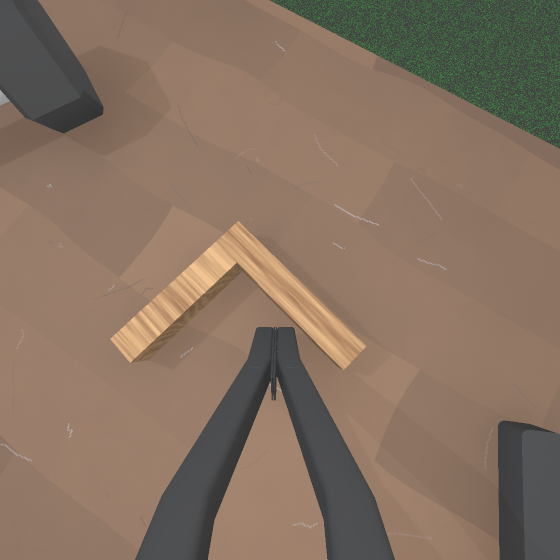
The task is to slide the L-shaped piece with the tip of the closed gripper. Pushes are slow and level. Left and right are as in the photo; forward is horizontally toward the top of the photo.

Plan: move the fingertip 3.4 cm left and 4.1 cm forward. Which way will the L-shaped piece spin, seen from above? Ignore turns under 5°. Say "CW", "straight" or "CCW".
straight
